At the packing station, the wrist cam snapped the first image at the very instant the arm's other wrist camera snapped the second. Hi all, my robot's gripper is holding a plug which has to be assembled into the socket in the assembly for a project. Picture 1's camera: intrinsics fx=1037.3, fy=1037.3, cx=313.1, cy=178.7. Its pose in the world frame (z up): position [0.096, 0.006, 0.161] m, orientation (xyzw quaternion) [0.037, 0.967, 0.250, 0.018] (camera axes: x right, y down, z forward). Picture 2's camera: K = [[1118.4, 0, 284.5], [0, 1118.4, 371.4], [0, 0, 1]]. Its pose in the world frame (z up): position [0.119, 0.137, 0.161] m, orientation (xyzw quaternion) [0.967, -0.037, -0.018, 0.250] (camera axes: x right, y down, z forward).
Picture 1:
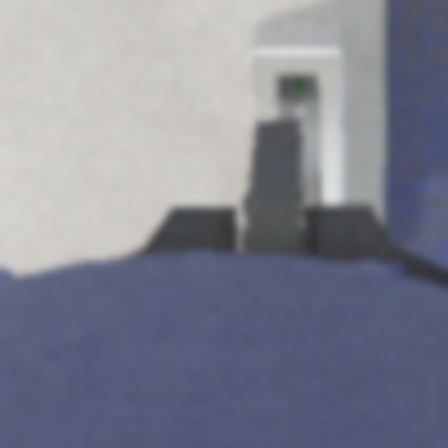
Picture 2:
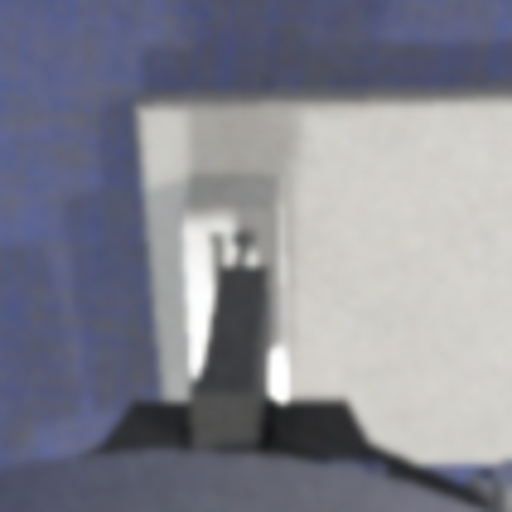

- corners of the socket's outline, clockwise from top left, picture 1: [275, 74], [318, 73], [323, 247], [283, 248]

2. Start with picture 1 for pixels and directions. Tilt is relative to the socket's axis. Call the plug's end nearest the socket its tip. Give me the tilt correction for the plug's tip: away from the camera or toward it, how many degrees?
Toward the camera, 5°
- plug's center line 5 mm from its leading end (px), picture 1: [281, 234]
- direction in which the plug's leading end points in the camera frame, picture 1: [-0.01, -0.41, 0.91]
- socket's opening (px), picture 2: [237, 331]
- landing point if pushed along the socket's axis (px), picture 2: [253, 321]
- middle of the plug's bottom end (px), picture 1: [281, 216]
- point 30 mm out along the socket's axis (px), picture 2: [221, 462]
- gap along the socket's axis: 11.6 mm
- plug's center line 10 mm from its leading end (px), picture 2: [242, 416]
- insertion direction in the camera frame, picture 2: [0.02, -0.49, 0.87]

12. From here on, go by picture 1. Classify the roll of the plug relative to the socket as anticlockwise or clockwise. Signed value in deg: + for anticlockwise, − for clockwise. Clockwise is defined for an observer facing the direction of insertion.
0
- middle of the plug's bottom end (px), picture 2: [249, 365]
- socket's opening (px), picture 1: [300, 164]
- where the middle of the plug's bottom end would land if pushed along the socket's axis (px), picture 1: [285, 173]

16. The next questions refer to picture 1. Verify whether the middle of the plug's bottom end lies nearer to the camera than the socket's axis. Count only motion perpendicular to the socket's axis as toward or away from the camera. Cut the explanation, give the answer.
no

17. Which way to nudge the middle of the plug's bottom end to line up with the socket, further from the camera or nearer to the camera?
nearer
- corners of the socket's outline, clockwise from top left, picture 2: [208, 231], [255, 230], [263, 422], [220, 423]
